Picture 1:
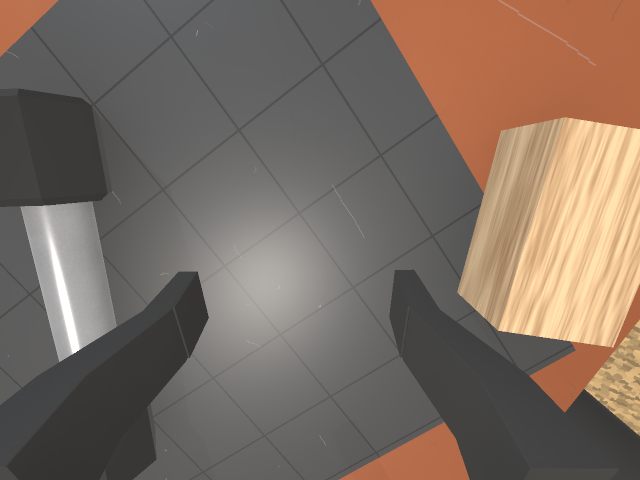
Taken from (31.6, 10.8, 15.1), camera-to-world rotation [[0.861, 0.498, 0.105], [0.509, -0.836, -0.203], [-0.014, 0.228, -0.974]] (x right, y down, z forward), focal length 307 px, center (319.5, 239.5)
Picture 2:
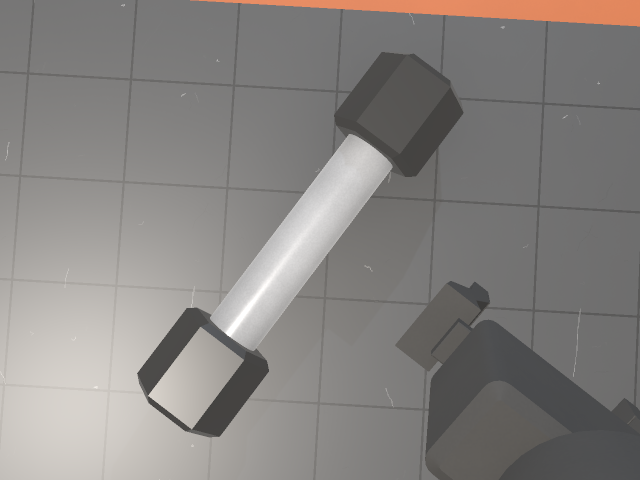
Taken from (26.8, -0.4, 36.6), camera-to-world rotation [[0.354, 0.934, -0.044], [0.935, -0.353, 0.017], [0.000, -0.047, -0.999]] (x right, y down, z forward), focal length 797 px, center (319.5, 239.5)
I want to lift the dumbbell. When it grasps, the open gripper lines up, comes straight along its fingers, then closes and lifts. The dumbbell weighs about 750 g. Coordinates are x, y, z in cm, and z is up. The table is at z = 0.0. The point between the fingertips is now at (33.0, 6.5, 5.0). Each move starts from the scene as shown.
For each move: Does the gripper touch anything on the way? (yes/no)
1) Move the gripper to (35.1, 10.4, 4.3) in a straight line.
no
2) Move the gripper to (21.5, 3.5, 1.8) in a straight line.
yes
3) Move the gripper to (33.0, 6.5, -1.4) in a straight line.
yes
